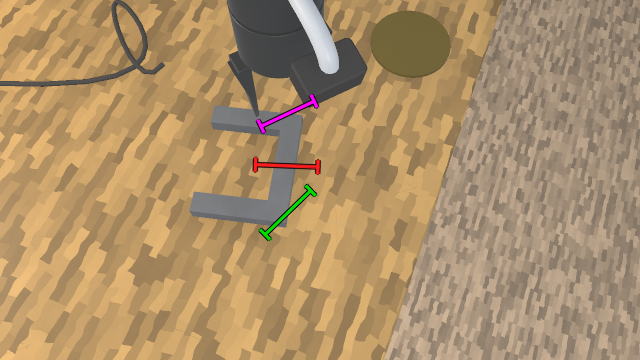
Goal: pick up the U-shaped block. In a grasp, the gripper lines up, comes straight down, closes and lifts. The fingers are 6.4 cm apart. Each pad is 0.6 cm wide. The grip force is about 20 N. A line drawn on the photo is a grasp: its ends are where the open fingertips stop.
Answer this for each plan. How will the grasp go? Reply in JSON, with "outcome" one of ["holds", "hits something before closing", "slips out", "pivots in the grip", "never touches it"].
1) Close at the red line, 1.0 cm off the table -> {"outcome": "holds"}
